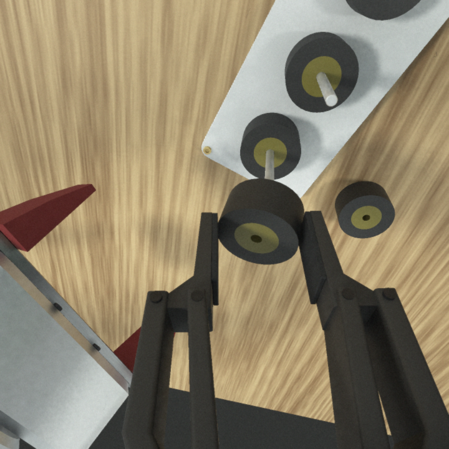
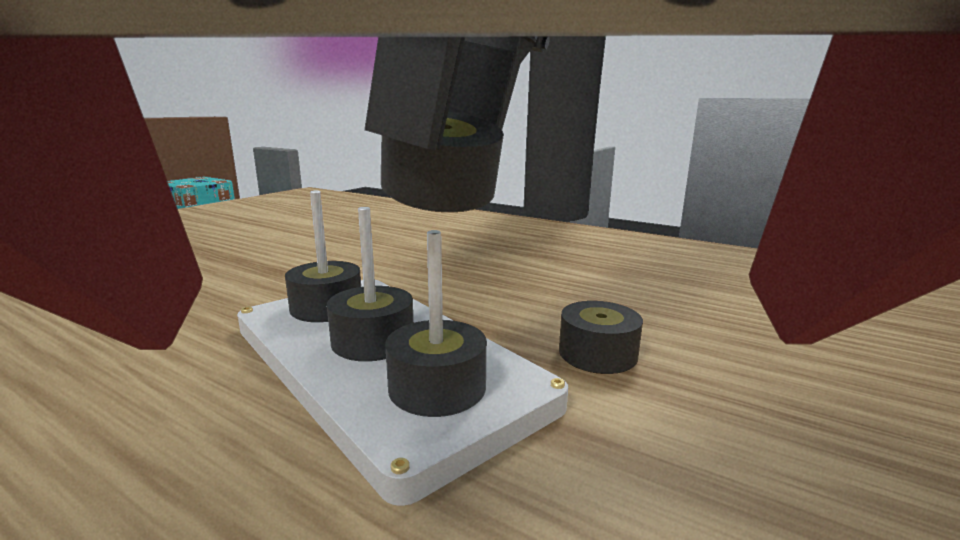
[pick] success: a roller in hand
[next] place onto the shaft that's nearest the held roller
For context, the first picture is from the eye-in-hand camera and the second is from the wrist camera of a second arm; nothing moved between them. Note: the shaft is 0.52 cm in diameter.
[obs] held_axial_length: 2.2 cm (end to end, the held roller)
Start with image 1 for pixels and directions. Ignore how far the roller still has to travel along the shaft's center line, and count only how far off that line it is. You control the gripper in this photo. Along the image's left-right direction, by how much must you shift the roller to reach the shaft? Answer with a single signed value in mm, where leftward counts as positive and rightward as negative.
-1.6 mm
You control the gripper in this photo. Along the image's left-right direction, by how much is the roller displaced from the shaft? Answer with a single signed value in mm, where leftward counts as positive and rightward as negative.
+1.6 mm
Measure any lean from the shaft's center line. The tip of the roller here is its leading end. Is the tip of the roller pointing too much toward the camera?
Yes
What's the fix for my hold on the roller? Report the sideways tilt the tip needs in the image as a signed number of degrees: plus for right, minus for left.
-9.6°
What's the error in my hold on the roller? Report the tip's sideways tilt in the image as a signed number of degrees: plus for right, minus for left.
9.6°
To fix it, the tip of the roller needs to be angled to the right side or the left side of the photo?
It needs to be angled to the left side.
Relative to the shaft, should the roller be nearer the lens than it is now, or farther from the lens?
Nearer
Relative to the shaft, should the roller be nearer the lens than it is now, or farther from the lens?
Nearer
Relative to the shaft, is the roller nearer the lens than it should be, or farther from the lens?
Farther
